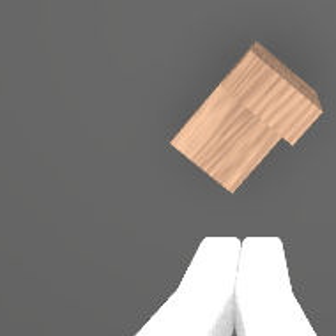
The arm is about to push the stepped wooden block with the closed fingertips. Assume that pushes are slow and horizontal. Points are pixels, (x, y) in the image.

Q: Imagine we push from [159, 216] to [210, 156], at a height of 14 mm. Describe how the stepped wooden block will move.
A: It slides along with almost no turn.
